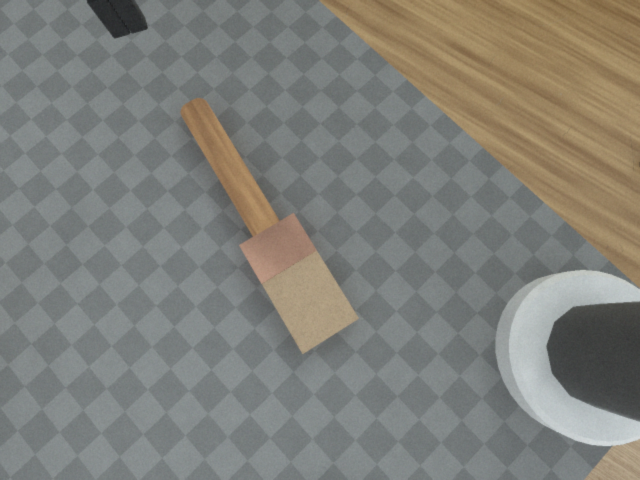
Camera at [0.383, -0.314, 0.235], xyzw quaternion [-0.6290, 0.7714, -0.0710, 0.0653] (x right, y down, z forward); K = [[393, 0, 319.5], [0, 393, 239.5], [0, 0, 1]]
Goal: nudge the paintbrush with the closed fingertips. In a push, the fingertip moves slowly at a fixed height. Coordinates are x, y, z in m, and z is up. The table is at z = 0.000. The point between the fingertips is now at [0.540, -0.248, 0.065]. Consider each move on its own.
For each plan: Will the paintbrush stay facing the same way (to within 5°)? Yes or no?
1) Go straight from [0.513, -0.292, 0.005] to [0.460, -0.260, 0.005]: No
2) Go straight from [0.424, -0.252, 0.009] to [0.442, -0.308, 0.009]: No
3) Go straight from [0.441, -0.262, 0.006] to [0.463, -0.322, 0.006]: No
